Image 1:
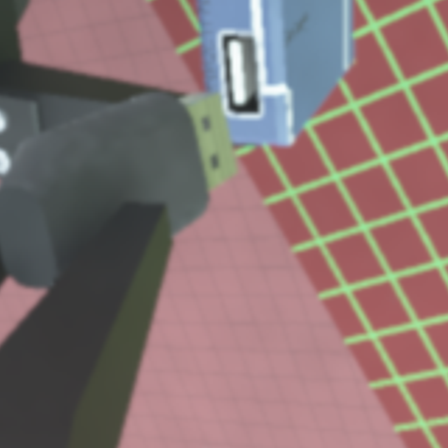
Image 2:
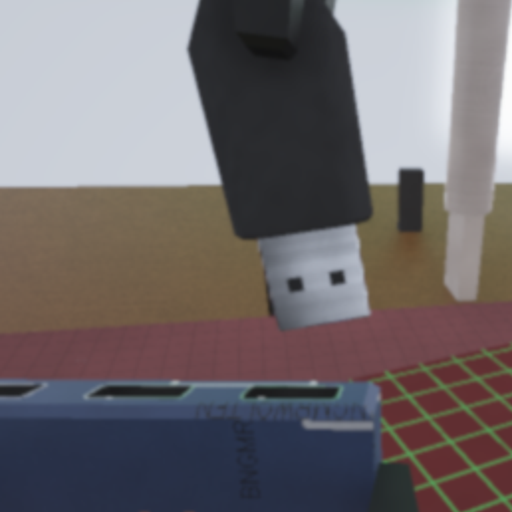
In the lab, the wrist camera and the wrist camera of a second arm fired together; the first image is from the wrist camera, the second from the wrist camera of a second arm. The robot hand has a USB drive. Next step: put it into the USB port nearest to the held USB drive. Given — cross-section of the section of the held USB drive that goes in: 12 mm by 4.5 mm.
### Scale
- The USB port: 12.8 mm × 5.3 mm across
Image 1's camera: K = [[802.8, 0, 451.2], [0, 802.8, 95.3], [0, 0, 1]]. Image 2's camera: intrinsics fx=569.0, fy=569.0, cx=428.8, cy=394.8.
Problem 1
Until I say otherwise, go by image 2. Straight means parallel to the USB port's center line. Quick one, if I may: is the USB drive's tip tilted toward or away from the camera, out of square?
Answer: Away

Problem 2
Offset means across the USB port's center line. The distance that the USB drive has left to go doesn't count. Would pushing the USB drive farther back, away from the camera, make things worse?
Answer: No

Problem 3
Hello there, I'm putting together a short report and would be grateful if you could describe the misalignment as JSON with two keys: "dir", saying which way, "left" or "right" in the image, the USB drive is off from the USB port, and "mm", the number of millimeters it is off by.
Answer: {"dir": "right", "mm": 4.9}

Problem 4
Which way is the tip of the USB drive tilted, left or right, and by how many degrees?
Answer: Right, 8 degrees

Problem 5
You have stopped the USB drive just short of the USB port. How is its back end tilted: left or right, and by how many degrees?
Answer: Left, 8°

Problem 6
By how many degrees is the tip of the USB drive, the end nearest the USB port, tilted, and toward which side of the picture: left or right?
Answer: 8° to the right
